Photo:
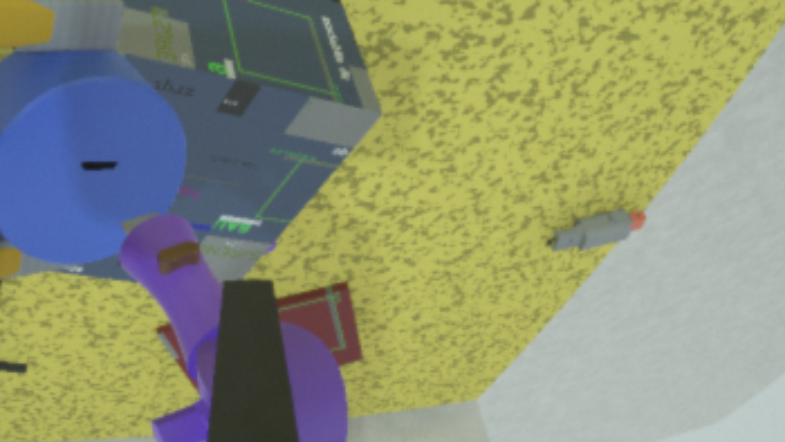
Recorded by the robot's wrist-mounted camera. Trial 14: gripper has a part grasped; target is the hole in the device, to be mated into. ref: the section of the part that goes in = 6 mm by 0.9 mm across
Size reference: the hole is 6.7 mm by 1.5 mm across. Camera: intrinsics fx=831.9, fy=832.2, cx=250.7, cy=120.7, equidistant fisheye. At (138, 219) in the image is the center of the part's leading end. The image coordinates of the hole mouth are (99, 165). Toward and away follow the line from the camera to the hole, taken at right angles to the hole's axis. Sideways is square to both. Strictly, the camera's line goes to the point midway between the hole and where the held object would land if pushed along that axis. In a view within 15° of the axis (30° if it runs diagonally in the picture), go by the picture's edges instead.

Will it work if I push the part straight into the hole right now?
Not yet. Turn the part 17 degrees clockwise, as seen from its rear end. Then push it straight in.
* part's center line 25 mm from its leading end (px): (211, 325)
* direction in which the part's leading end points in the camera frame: [-0.47, -0.46, 0.76]
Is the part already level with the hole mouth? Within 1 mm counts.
no
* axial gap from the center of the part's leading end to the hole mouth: 17 mm
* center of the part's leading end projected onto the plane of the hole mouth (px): (99, 165)
